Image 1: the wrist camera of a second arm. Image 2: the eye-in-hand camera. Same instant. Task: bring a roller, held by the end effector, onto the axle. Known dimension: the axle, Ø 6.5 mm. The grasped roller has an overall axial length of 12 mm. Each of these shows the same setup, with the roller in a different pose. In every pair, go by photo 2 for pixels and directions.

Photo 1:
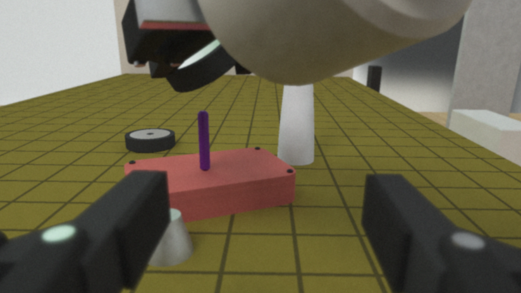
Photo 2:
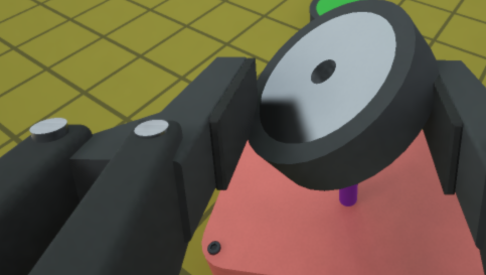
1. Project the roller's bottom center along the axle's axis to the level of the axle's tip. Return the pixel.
[349, 166]

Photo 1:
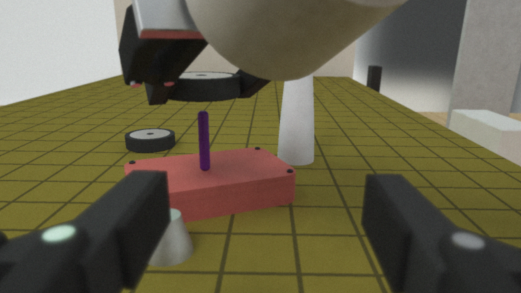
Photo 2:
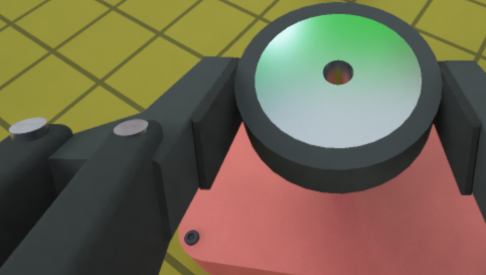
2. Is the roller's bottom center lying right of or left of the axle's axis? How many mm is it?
0.0 mm
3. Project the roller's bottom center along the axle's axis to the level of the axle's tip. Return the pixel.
[338, 122]
